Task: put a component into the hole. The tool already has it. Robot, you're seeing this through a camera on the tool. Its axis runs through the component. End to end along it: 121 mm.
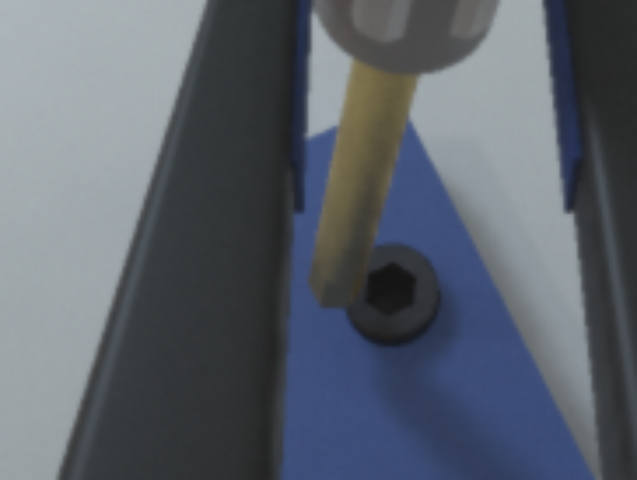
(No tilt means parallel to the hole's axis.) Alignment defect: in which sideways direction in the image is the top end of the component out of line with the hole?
Right
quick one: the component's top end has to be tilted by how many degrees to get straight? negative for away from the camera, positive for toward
-5°
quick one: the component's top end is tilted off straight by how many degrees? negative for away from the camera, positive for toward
+5°
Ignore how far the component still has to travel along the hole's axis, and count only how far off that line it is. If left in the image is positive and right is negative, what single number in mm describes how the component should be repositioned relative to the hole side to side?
-7.8 mm
